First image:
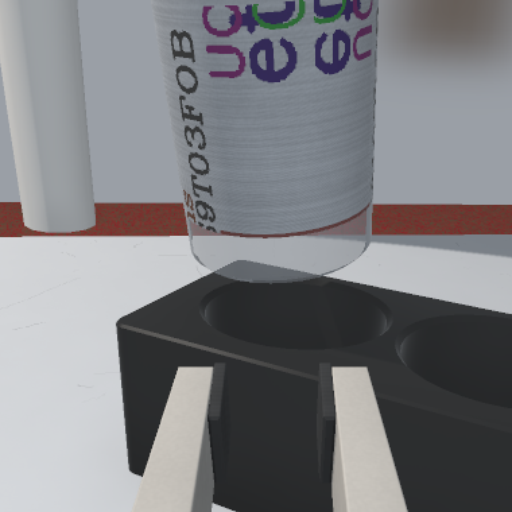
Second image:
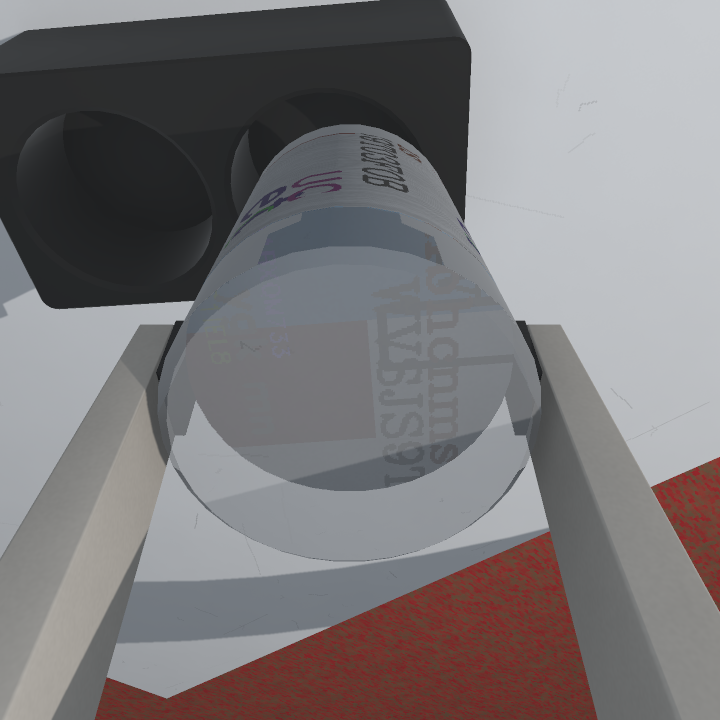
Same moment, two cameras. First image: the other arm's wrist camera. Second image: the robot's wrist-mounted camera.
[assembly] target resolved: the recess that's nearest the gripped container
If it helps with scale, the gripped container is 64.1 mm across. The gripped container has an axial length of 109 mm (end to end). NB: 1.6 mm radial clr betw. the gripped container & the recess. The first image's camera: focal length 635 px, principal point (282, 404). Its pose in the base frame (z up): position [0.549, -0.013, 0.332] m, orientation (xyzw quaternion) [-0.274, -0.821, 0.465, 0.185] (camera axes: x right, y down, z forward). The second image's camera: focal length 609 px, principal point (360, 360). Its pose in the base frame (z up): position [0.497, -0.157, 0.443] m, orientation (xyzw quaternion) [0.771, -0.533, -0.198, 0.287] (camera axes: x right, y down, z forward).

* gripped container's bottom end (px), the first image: (280, 242)
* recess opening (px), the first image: (296, 308)
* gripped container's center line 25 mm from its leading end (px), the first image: (276, 172)
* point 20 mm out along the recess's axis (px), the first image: (299, 255)
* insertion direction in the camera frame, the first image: [-0.05, 0.87, 0.50]
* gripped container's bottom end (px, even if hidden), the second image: (350, 228)
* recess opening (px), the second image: (327, 195)
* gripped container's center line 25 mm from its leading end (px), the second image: (350, 256)
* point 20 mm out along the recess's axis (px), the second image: (324, 222)
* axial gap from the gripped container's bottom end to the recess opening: 22.7 mm
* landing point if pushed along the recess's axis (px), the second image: (351, 197)
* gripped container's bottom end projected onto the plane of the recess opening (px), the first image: (278, 302)
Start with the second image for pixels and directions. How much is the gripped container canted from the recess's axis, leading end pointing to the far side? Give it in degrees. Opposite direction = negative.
11
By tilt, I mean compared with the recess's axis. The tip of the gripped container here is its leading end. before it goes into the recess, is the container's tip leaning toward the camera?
no
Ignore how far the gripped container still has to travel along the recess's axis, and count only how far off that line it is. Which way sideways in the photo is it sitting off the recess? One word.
right
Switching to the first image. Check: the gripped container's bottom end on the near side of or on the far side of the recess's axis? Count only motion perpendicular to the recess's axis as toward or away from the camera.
far side
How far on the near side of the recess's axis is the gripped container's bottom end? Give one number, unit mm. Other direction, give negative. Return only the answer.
-4.6
